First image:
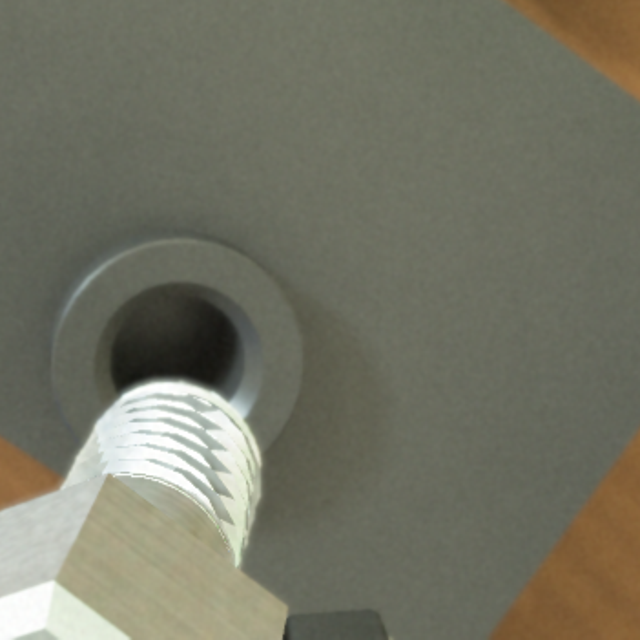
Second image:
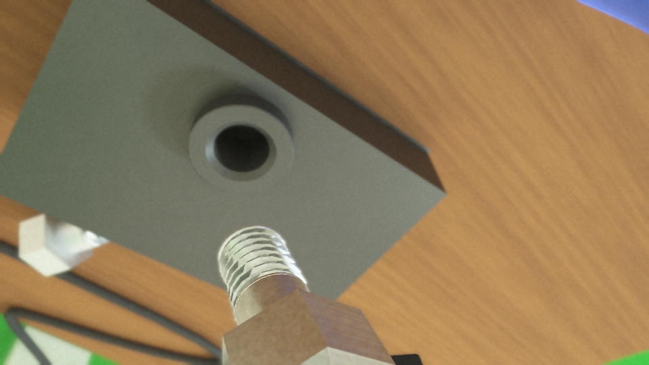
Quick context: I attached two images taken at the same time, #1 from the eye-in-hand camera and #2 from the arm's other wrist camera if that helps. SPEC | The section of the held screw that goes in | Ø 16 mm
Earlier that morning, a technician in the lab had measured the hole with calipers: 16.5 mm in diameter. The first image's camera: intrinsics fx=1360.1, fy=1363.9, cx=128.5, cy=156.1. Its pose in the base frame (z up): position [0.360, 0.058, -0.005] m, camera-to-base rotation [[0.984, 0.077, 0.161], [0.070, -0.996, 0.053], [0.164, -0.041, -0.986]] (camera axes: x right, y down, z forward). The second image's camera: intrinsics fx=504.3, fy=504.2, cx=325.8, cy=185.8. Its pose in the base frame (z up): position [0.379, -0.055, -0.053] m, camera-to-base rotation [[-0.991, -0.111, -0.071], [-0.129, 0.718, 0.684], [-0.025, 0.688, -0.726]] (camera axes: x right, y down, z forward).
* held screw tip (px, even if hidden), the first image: (177, 460)
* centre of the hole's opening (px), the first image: (179, 366)
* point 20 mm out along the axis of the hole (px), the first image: (198, 414)
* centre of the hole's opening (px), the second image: (241, 152)
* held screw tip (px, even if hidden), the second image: (251, 252)
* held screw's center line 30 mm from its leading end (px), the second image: (289, 344)
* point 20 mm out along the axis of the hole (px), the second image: (236, 193)
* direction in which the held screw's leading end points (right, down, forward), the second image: [-0.35, -0.45, 0.82]
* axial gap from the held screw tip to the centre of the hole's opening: 41 mm
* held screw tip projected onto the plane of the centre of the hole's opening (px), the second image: (256, 158)
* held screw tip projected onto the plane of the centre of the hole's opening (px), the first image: (142, 350)

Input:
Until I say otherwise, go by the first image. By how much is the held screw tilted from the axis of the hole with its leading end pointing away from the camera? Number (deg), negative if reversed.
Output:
-1

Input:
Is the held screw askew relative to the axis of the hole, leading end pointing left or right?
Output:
right

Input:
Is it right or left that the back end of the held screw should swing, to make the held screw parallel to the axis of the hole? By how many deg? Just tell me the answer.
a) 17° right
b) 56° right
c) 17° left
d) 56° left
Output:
a

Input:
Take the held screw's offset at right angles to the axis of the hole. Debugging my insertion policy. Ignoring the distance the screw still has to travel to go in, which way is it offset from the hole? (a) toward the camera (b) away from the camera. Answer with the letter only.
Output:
a

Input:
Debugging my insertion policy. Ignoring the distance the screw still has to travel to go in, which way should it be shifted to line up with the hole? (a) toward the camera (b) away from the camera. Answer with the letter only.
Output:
b

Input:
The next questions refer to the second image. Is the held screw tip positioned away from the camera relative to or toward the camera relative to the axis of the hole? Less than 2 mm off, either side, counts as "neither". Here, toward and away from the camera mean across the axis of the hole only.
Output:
neither
